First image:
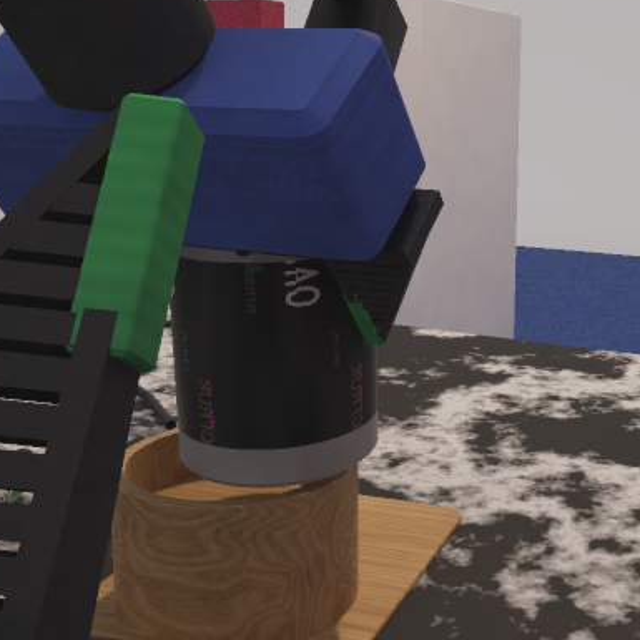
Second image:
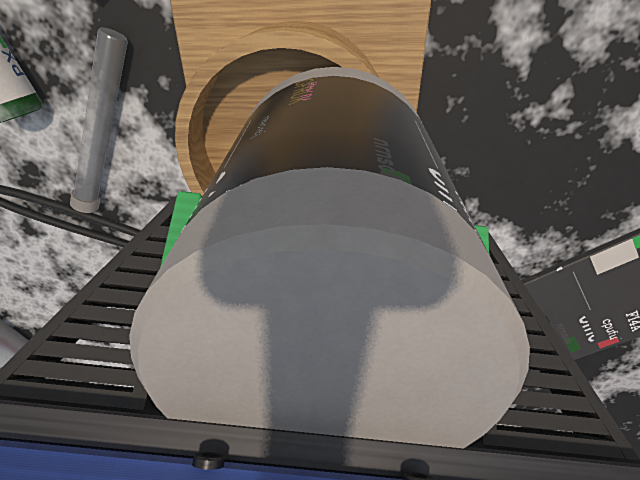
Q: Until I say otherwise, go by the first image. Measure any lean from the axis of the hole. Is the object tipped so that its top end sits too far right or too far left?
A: left
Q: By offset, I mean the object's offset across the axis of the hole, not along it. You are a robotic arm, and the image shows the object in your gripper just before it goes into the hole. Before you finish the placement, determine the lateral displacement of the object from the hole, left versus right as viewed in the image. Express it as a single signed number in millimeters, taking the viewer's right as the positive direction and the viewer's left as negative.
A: +13.4 mm
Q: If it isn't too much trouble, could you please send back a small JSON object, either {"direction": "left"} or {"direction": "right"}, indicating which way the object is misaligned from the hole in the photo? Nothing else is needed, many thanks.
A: {"direction": "right"}
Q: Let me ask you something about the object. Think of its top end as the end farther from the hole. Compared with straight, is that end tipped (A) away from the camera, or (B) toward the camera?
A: B
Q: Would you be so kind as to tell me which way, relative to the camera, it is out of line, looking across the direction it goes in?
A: Toward the camera
